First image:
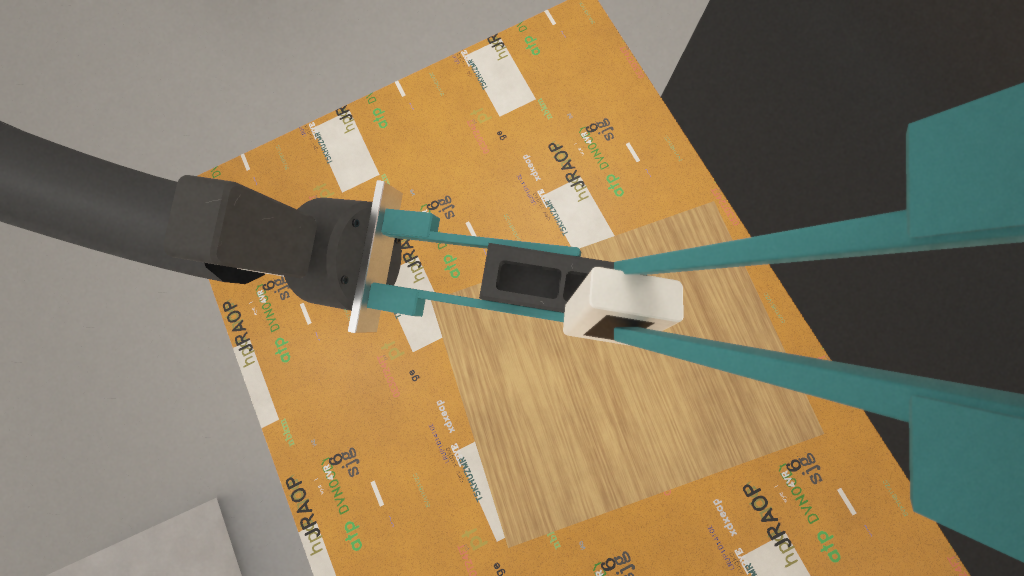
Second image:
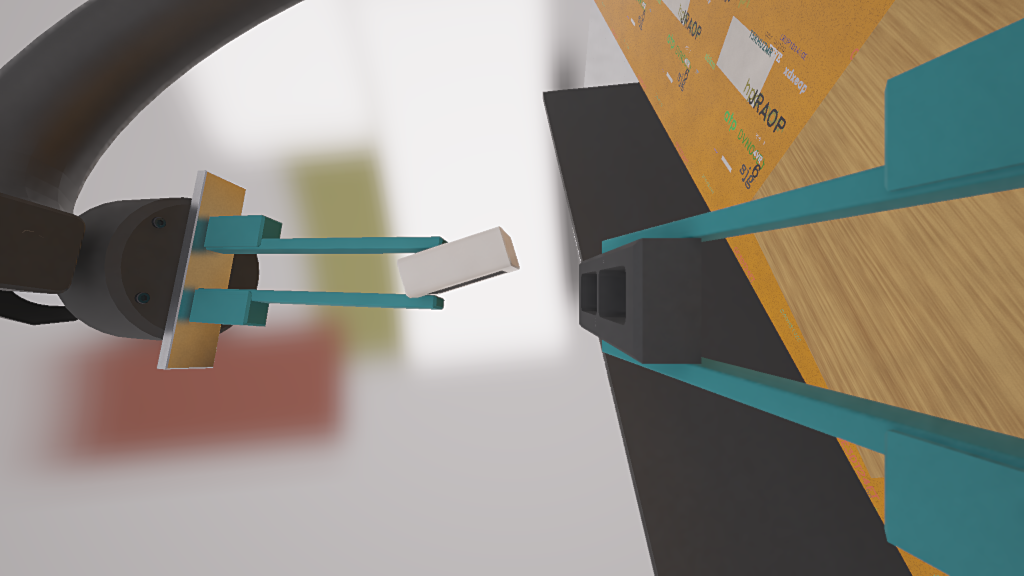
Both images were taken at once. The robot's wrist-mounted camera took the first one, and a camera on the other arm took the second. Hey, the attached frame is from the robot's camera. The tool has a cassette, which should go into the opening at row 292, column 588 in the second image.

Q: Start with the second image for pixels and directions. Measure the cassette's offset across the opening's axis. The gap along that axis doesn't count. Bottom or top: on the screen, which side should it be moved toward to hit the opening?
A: bottom
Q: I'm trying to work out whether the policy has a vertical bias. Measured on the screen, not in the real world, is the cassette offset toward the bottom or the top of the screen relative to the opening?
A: Top
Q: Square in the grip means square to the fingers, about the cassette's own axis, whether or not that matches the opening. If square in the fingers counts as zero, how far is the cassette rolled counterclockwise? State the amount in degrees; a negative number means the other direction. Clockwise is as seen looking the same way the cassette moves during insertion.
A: -10.0
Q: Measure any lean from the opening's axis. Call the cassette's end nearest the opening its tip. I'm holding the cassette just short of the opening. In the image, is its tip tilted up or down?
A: Up
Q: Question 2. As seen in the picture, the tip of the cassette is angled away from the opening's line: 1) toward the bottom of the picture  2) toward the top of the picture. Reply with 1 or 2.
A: 2
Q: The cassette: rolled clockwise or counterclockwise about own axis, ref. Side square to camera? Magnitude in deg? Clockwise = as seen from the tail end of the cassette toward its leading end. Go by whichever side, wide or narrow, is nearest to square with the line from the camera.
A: 7.7° counterclockwise
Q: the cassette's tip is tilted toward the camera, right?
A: yes
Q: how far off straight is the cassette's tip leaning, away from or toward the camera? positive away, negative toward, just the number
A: -5.6°
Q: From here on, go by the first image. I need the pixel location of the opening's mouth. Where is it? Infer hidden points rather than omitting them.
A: [596, 290]
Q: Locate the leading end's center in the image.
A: [600, 324]
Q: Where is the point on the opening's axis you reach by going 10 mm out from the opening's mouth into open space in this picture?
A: [599, 289]
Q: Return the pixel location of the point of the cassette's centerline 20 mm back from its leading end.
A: [616, 311]
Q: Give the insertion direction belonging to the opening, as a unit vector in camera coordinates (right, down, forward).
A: [0.06, 0.08, 1.00]
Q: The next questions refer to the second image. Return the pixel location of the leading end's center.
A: [511, 249]
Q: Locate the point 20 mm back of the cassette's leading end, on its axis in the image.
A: [464, 264]
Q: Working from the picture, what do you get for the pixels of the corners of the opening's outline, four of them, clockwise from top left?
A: [581, 274], [597, 270], [597, 316], [581, 310]
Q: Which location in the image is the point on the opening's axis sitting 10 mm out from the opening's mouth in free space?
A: [563, 292]
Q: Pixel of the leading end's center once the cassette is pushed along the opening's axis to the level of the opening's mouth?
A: [588, 249]
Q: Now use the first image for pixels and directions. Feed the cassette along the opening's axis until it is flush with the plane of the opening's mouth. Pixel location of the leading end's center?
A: [590, 323]
